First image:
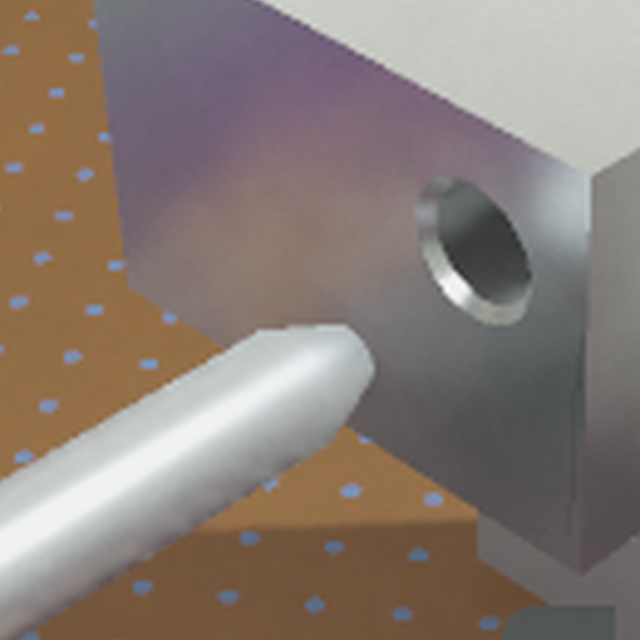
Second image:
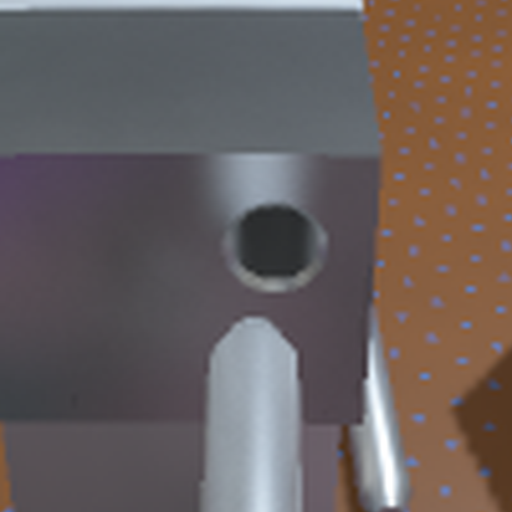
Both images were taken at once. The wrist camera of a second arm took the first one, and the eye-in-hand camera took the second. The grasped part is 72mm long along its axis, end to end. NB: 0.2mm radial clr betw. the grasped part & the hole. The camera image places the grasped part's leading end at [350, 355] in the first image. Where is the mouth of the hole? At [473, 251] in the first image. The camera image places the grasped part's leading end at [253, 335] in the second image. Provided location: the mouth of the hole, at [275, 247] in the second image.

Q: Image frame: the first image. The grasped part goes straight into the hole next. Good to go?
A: No. Shift the grasped part 2.0 mm up in the image and 5.8 mm toward the camera. Then slide it straight in.
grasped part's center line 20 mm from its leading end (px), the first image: [155, 472]
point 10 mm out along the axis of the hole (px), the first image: [383, 305]
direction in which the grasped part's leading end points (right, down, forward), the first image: [0.65, -0.46, 0.60]
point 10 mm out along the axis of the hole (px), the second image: [276, 290]
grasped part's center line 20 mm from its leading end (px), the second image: [252, 438]
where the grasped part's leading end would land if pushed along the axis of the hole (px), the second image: [254, 285]
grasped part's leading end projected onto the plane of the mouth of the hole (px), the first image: [451, 294]

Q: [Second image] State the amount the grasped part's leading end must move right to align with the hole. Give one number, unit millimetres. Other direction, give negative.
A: 2.7
